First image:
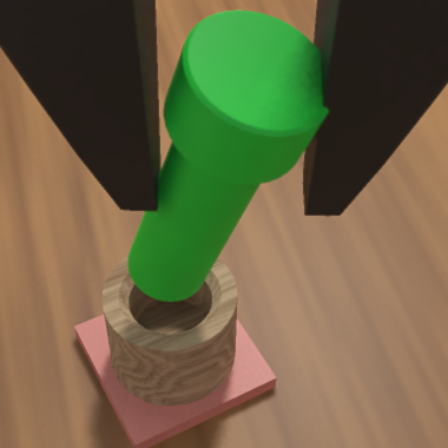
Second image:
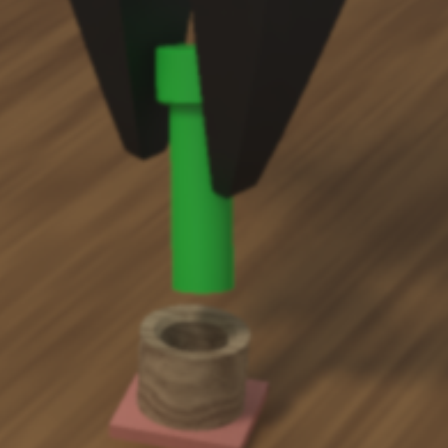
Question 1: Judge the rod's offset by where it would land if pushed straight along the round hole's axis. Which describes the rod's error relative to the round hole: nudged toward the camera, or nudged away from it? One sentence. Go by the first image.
It's nudged toward the camera.
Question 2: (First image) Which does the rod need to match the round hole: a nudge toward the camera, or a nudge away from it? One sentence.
It needs a nudge away from the camera.
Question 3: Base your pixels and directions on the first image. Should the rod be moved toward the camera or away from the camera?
away from the camera
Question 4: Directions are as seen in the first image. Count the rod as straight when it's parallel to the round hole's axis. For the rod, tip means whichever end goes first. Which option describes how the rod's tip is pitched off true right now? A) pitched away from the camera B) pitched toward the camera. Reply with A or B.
A
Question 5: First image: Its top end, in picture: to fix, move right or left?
left
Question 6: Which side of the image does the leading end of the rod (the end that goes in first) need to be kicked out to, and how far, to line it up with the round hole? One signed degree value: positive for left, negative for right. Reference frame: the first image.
-14°
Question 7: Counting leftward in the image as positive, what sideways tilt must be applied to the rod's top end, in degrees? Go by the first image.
14°
